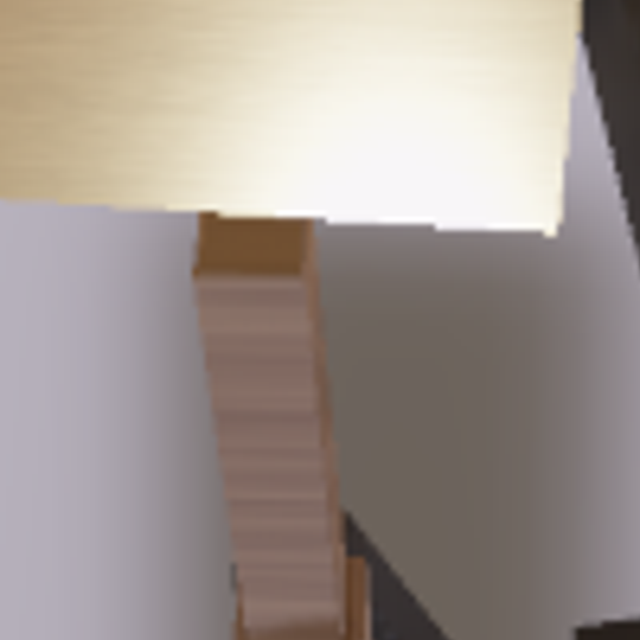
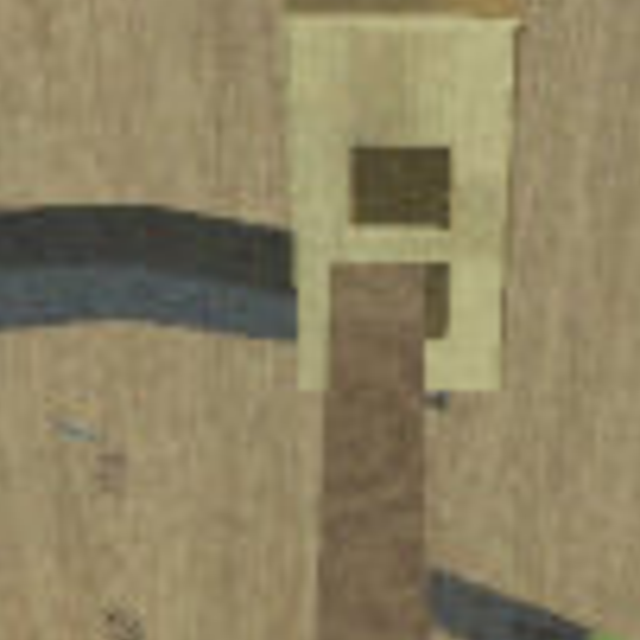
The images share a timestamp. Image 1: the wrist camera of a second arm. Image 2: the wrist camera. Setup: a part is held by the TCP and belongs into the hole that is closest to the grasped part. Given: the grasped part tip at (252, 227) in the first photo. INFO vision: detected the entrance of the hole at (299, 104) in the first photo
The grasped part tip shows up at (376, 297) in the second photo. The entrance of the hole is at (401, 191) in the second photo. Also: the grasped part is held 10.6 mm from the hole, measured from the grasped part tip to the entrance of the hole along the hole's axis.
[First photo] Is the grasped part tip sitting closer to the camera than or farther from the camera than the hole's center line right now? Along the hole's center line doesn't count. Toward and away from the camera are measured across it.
closer
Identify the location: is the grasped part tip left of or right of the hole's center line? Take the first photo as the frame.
left
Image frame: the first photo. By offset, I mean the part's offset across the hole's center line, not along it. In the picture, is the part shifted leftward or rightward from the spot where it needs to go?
It's shifted leftward.
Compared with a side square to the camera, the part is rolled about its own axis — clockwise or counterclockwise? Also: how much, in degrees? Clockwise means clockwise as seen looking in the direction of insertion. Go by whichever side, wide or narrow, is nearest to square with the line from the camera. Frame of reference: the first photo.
counterclockwise, 10°
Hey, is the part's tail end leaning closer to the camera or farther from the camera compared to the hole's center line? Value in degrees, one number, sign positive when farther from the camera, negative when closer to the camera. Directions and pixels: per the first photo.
0
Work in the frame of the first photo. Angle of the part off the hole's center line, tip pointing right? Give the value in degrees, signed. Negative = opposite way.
-3
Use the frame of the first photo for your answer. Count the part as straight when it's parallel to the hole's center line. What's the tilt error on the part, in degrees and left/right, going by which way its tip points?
3° left
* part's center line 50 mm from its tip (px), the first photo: (298, 607)
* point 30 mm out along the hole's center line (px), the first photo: (301, 371)
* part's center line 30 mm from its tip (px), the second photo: (373, 539)
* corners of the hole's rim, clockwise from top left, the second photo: (350, 148), (452, 149), (450, 232), (352, 231)
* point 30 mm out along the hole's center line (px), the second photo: (398, 426)
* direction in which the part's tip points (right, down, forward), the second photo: [-0.02, -0.70, 0.72]
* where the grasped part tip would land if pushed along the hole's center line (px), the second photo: (378, 220)
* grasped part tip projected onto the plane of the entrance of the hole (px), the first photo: (249, 125)
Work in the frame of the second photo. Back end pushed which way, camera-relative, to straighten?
Away from the camera.
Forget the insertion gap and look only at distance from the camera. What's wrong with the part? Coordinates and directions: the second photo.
Too far from the camera.
